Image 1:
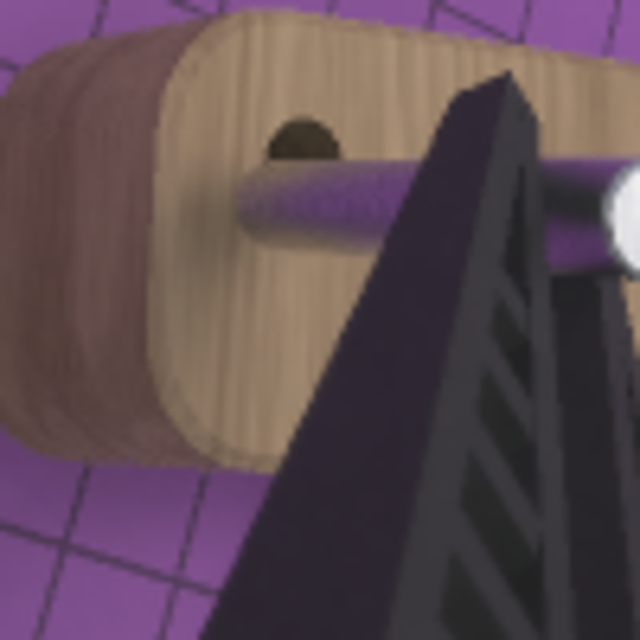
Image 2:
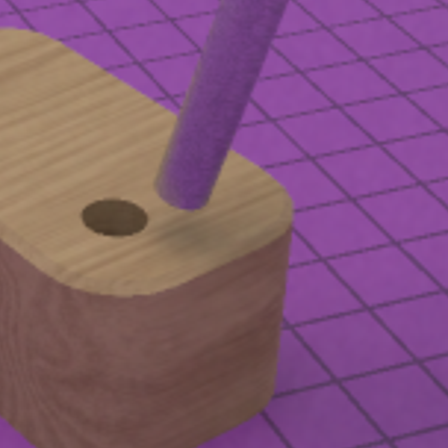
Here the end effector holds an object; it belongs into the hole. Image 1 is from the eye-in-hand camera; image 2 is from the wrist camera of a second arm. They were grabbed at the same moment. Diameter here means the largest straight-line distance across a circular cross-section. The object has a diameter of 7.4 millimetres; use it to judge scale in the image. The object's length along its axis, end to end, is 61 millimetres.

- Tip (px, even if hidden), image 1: [275, 203]
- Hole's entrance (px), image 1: [304, 168]
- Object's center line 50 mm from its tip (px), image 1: [569, 215]
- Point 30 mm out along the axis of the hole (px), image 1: [534, 145]
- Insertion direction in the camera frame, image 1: [-0.66, 0.19, 0.72]
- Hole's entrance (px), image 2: [114, 217]
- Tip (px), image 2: [180, 192]
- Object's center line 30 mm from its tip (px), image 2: [252, 7]
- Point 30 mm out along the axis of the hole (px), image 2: [125, 16]
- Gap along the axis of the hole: 0.67 cm
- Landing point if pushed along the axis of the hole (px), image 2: [177, 235]
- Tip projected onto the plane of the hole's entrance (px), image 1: [228, 207]

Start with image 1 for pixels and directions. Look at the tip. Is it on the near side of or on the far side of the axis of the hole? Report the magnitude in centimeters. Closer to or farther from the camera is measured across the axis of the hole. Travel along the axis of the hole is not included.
Near side, 0.83 cm

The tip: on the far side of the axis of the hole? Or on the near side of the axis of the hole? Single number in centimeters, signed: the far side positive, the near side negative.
-0.83

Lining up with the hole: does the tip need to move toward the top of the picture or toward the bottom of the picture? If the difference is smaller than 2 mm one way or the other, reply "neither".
Up

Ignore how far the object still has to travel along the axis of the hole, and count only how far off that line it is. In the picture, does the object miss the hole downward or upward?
It misses downward in the picture.

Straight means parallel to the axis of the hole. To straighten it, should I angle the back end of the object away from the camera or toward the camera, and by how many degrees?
Away from the camera, 14 degrees

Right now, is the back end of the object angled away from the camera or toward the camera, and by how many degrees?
Toward the camera, 14 degrees

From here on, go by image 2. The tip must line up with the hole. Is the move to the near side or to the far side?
Far side
